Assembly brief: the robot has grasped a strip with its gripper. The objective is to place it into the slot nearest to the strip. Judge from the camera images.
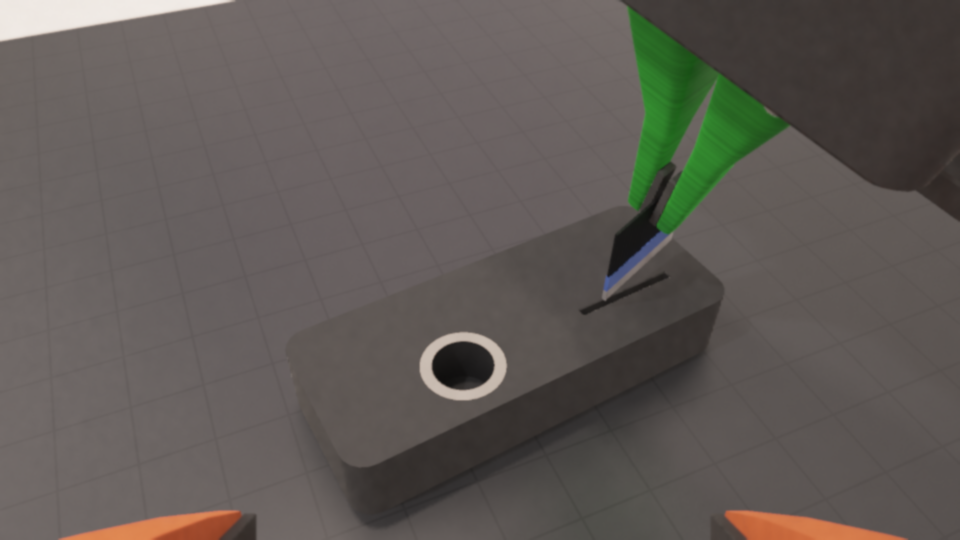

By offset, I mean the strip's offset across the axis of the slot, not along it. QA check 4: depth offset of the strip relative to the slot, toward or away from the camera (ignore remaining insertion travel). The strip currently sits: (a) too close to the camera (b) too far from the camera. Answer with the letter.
b
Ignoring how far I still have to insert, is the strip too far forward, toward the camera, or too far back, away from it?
It's too far back.
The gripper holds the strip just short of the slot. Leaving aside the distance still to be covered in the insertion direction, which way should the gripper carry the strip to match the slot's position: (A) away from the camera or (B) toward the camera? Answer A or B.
B
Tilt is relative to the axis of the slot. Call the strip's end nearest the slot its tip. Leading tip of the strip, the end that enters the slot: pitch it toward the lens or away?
Toward the lens
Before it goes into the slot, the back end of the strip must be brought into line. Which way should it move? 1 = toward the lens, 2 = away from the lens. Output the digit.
2
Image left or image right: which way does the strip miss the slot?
Image right
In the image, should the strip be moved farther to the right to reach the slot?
No
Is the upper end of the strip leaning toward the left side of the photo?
No
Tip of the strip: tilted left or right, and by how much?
Left by 2°
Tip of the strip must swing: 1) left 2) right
2
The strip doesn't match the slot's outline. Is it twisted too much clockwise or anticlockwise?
anticlockwise
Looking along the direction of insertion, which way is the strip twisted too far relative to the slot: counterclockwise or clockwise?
counterclockwise
